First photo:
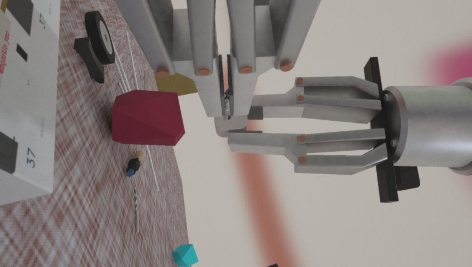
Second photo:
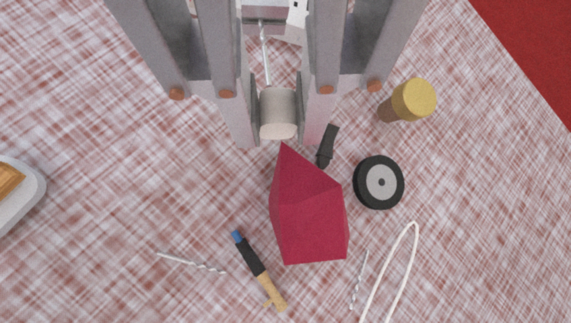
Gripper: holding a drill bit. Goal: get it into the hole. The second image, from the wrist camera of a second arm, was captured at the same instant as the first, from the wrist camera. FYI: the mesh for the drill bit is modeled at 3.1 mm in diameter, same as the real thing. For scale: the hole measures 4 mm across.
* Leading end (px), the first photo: (225, 118)
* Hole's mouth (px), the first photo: (228, 117)
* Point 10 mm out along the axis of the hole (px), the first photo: (227, 111)
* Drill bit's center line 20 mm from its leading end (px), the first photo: (226, 109)
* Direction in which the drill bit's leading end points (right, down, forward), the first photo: [-0.07, 0.25, 0.97]
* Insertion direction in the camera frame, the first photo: [-0.02, 0.34, 0.94]
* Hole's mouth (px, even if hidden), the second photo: (279, 99)
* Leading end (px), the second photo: (269, 86)
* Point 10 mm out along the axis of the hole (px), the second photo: (278, 81)
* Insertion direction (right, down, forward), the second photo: [0.04, 0.97, -0.23]
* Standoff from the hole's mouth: 8.1 mm
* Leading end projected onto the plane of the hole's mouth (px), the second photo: (269, 101)
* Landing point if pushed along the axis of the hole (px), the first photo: (225, 122)
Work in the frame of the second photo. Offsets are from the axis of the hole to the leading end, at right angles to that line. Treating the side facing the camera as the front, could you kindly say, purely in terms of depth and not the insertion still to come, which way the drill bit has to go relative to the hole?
Toward the front
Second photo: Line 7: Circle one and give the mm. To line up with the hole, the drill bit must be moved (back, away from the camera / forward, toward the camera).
Forward, toward the camera, 1.5 mm
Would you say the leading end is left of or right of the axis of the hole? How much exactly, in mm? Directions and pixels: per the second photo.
4.7 mm left
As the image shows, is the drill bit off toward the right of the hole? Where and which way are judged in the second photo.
No
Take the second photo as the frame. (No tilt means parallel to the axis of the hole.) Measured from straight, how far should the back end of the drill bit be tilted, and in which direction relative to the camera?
3°, away from the camera
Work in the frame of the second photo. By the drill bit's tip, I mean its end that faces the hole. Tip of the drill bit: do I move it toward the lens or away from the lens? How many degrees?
Toward the lens, 3°
